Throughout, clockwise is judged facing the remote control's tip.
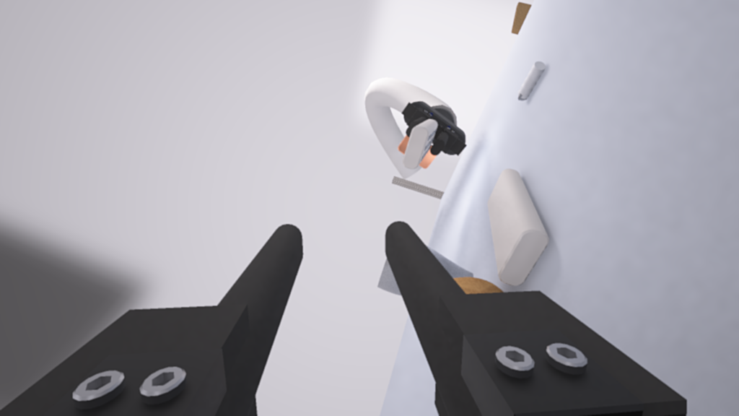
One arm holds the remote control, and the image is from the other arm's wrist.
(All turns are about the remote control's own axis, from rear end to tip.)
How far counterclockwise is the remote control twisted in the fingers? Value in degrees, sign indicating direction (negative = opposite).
19
